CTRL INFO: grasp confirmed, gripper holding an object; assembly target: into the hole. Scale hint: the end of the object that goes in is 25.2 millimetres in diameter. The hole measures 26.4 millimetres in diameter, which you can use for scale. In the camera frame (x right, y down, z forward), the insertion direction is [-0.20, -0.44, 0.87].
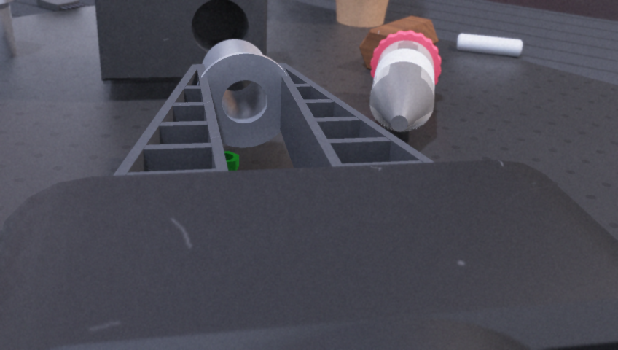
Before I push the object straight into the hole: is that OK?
Yes. It's lined up and straight, so push it straight in.
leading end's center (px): (234, 71)
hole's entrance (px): (220, 27)
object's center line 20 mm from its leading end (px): (240, 89)
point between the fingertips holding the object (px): (239, 87)
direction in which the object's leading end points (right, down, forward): [-0.20, -0.44, 0.87]
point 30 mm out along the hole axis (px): (226, 46)
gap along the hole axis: 63 mm
